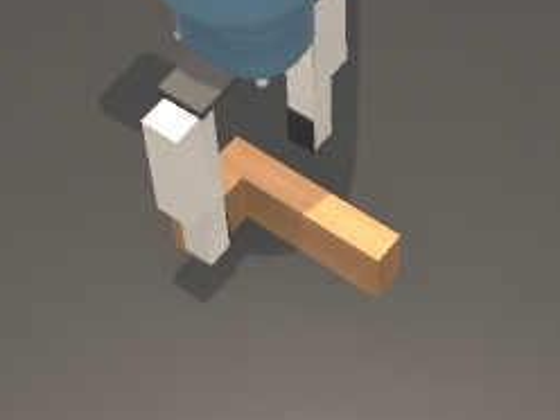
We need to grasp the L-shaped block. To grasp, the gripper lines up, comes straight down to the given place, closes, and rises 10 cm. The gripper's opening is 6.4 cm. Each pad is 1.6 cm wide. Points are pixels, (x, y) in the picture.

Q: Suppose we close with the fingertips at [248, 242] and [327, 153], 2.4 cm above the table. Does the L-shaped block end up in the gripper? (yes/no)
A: yes
